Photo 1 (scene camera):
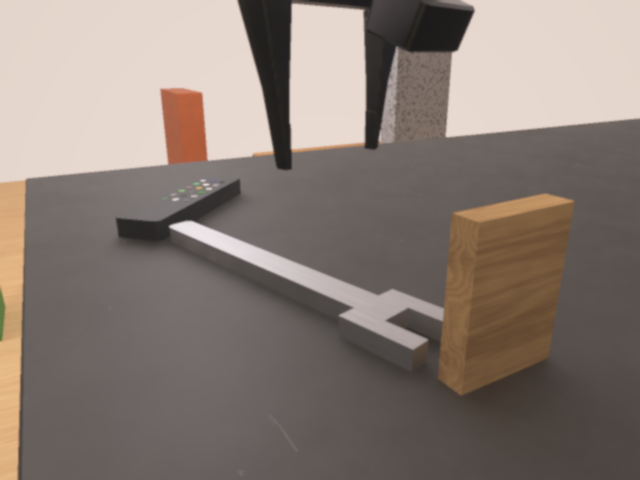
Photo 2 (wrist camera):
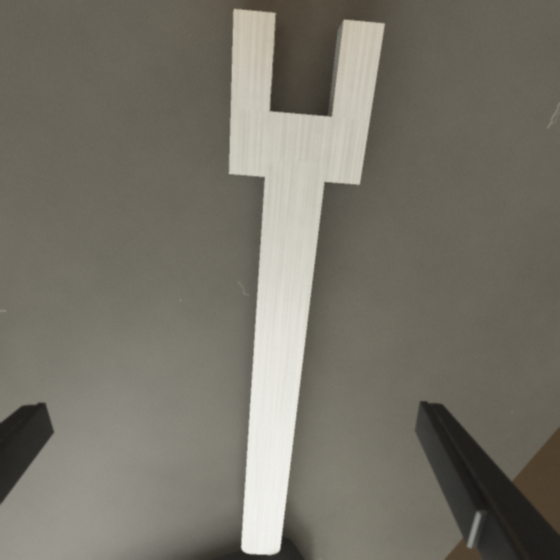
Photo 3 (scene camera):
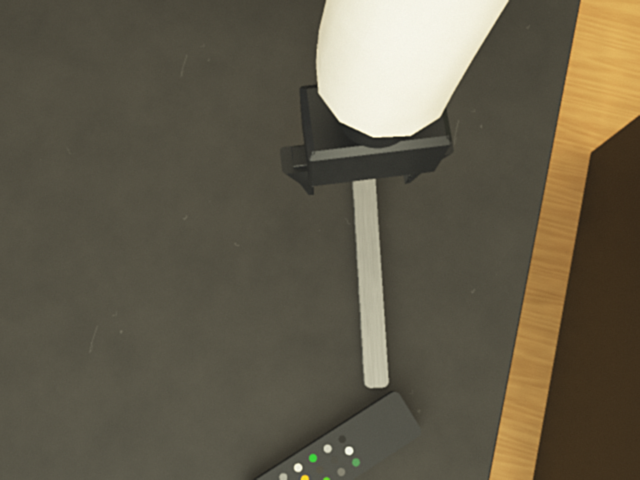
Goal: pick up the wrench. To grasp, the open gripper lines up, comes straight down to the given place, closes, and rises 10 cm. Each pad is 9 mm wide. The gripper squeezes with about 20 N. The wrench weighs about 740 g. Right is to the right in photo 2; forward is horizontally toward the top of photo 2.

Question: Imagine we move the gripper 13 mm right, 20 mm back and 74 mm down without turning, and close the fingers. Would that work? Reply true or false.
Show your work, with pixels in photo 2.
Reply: Open fingertips: (190, 329) and (381, 329)
Their height above the table: 21 mm
Way in: clear.
Between the pads: nothing. They close 7 mm short of it.
Answer: false
